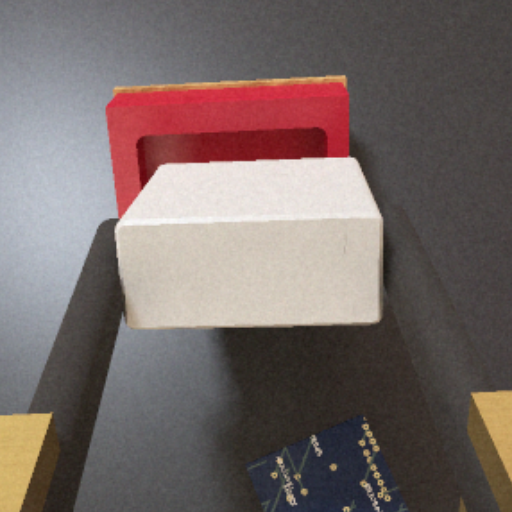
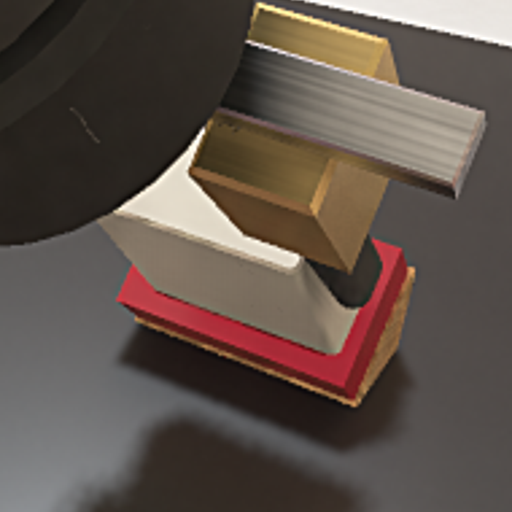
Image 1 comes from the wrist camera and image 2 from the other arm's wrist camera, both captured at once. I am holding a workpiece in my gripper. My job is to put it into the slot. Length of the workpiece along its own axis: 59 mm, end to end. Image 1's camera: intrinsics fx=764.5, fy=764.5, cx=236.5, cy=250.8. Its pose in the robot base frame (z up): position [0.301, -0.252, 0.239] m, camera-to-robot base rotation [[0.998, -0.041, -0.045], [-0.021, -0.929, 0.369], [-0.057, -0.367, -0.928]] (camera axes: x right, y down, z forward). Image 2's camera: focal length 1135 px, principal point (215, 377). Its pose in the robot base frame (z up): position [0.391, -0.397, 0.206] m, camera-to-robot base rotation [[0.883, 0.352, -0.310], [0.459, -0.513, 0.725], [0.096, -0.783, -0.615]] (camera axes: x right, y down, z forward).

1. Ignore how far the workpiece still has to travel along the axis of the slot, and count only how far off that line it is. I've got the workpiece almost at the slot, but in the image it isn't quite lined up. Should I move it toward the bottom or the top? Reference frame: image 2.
top
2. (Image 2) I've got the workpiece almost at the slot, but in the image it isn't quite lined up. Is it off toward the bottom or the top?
bottom
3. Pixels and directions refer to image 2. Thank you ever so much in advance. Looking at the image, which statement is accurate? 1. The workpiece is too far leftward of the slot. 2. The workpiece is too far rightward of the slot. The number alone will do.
2
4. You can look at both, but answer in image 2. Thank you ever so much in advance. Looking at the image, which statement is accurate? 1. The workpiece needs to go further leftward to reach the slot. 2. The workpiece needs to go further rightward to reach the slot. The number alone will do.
1
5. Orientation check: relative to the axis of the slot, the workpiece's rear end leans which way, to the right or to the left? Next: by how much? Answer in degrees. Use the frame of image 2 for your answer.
0 degrees
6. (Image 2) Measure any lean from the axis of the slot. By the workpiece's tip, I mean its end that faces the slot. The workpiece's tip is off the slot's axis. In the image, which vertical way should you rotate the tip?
Up
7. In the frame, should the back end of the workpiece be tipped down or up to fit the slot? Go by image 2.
down
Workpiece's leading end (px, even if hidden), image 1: (258, 203)
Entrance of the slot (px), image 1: (233, 174)
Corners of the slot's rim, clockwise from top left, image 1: (135, 136), (327, 126), (328, 211), (144, 219)
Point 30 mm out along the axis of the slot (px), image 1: (229, 206)
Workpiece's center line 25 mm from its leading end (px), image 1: (255, 228)
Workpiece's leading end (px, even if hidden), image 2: (260, 280)
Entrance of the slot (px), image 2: (255, 280)
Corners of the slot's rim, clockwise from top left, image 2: (185, 207), (367, 270), (329, 358), (148, 289)
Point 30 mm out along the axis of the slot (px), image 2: (229, 247)
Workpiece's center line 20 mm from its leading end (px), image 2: (243, 251)
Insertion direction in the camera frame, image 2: [0.25, 0.20, 0.95]
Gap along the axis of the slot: 19.3 mm
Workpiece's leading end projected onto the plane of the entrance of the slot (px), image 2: (275, 299)
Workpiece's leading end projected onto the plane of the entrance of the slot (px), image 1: (258, 183)
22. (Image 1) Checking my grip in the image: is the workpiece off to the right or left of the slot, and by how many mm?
Right, 8.0 mm
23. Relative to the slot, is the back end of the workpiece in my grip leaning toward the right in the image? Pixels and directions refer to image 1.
No
